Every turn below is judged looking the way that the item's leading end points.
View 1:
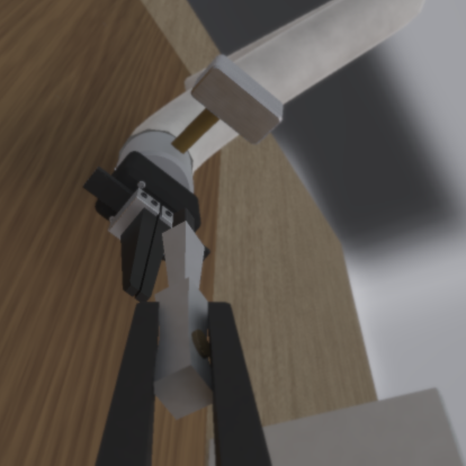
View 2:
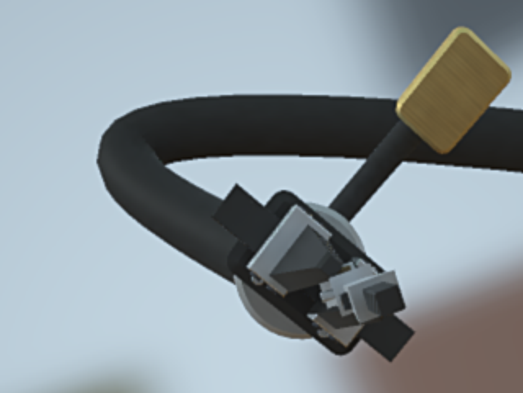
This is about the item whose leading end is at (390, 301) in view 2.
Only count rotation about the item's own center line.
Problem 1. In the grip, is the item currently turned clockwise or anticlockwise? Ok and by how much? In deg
Anticlockwise, 32°
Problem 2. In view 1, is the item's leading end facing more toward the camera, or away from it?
Away
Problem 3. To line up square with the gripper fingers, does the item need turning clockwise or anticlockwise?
Clockwise
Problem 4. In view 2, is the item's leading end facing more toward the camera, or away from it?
Toward
